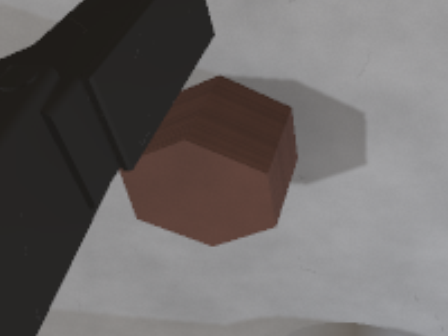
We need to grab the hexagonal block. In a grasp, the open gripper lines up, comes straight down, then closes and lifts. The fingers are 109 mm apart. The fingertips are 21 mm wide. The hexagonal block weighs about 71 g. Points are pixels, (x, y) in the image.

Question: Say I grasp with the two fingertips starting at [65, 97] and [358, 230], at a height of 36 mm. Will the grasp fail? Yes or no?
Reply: Yes
